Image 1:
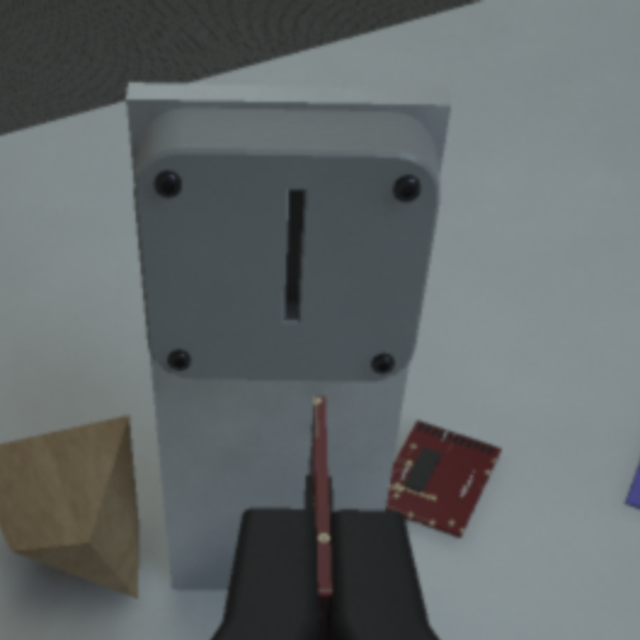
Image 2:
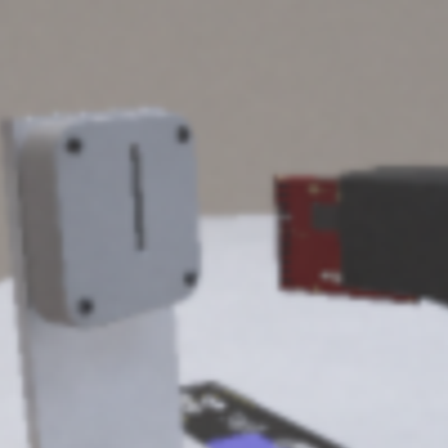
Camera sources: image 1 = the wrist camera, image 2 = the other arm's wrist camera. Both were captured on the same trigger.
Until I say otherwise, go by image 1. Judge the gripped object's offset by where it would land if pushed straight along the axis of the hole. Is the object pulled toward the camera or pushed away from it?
pushed
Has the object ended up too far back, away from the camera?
Yes
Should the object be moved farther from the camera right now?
No
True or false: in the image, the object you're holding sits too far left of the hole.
False
